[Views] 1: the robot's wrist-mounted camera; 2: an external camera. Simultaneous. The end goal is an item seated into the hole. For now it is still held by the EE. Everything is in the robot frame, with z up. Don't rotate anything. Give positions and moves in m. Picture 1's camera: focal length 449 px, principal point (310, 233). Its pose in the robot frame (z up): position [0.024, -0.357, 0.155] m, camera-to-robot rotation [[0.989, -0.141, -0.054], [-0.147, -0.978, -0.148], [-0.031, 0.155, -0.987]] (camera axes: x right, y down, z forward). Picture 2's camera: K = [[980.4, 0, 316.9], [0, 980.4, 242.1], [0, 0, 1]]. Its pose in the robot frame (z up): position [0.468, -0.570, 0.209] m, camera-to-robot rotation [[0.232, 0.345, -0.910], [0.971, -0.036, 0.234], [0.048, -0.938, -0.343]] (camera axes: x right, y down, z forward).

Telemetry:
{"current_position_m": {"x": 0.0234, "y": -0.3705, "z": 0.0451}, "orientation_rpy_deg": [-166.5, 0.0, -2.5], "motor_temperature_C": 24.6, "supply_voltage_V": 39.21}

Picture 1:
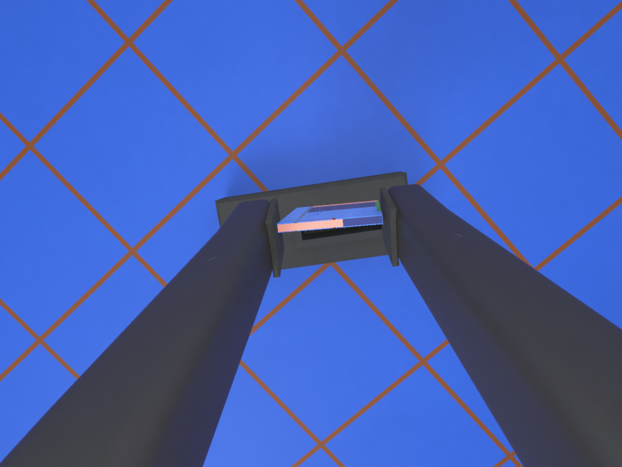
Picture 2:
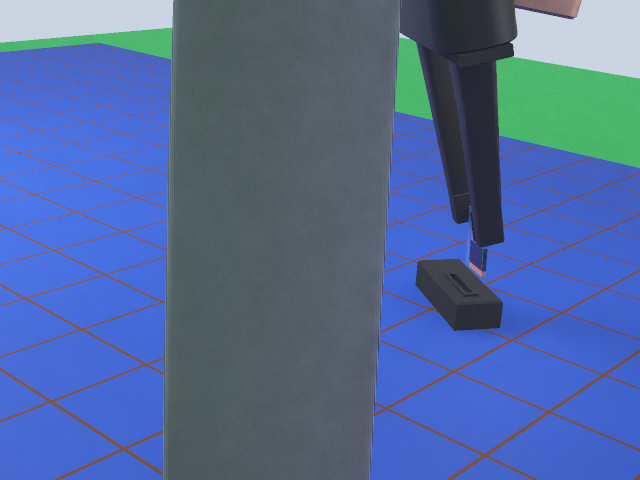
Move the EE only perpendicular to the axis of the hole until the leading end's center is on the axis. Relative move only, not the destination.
{"x": 0.0004, "y": -0.0077, "z": 0.0000}
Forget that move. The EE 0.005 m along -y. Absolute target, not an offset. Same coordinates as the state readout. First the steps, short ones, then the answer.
Now at {"x": 0.0234, "y": -0.3705, "z": 0.0451}
Move by {"x": 0.0000, "y": -0.0050, "z": 0.0000}
x: 0.0234 + 0.0000 = 0.0234
y: -0.3705 - 0.0050 = -0.3755
z: 0.0451 + 0.0000 = 0.0451
=> {"x": 0.0234, "y": -0.3755, "z": 0.0451}
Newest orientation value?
[-166.5, 0.0, -2.5]
